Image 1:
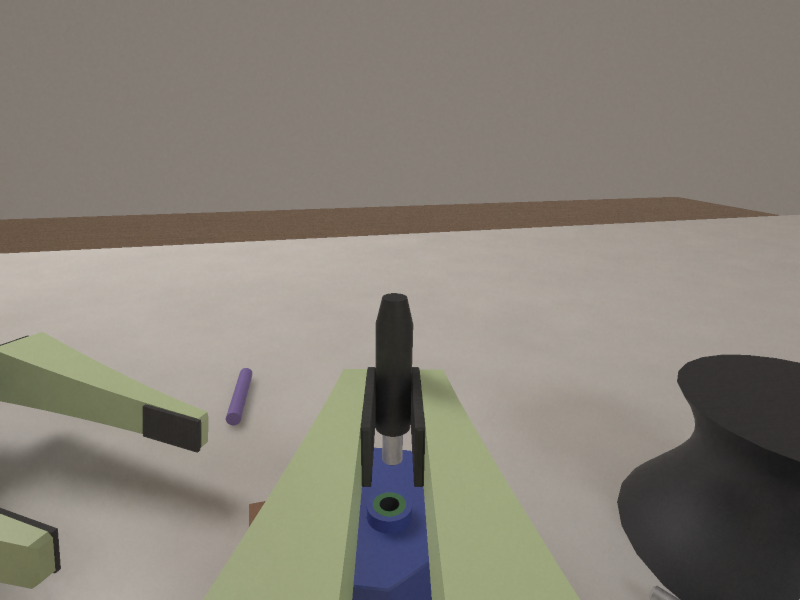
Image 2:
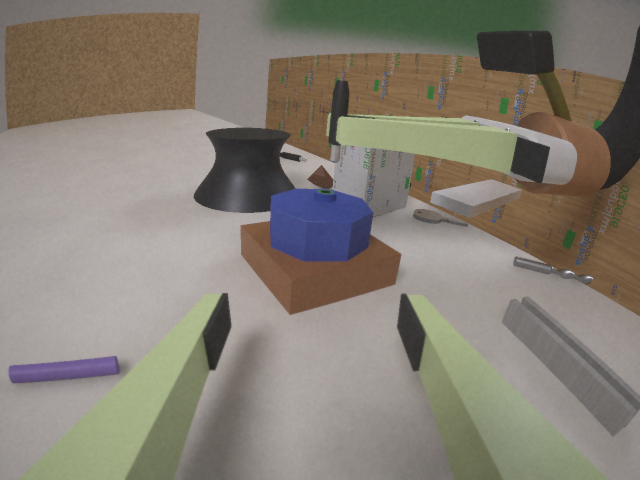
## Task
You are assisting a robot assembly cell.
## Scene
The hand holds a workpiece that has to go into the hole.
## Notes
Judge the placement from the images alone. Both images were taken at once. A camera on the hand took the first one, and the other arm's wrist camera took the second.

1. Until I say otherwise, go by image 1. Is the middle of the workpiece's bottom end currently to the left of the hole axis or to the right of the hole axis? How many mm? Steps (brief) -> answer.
Tip at x=392, y=461, hole at x=389, y=504
Gap along the axis ≈ 18.1 mm
Pushed straight in, it lands at x=391, y=514
Its miss has a component of 2.6 px to the right
Scale that way ≈ 3.49 px/mm
Offset = 2.6 / 3.49 = 0.7 mm
So: Right, 0.7 mm

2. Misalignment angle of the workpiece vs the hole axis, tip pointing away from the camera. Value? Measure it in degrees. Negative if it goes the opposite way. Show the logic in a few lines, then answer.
If it were straight, the workpiece would be seen about 52° from end-on
It's seen about 52° from end-on
Its back end leans 52 - 52 = 0°
So: 0

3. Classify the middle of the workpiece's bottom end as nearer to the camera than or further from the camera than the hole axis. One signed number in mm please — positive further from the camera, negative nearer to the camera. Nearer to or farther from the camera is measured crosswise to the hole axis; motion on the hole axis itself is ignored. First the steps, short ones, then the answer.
Image 1: tip at x=392, y=461, hole at x=389, y=504
Image 2: tip at x=334, y=161, hole at x=325, y=191
Let g be the gap along the axis, d the offset away from image 1's camera, and s the offset to the right in image 1
s ≈ 0.7 mm
In image 1 it looks 10.7 mm out along the axis: 0.74 g + 0.67 d = 10.7
In image 2 it looks 17.9 mm out along the axis: 0.96 g - 0.09 d + 0.27 s = 17.9
Solving: g = 18.1 mm, d = -4.0 mm
So: -4.0
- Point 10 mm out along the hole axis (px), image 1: x=389, y=475
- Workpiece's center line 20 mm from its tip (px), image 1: x=393, y=396
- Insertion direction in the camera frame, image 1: [-0.01, 0.95, 0.32]
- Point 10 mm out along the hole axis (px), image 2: x=327, y=175
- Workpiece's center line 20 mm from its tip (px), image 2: x=337, y=127
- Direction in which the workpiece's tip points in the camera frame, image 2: [-0.08, 0.91, 0.41]
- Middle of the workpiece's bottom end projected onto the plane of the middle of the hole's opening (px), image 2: x=331, y=191
